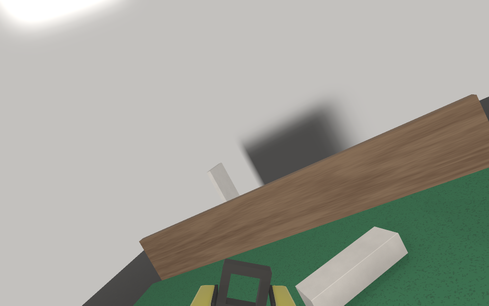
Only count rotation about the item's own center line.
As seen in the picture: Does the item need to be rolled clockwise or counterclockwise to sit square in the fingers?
Counterclockwise
